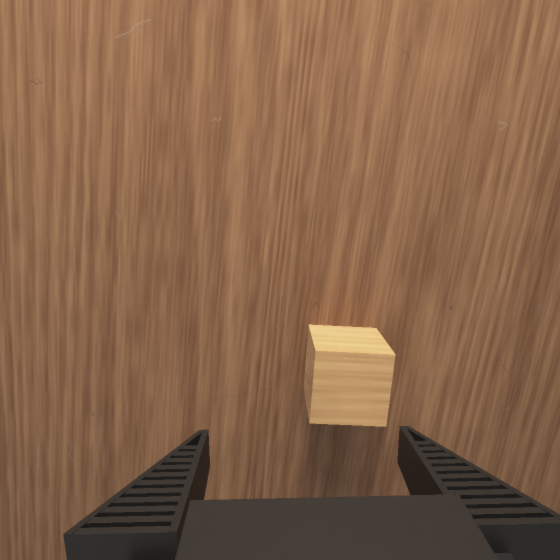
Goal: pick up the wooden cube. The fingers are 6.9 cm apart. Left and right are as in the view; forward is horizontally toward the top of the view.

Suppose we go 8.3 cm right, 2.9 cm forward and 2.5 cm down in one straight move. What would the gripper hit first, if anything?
Nothing
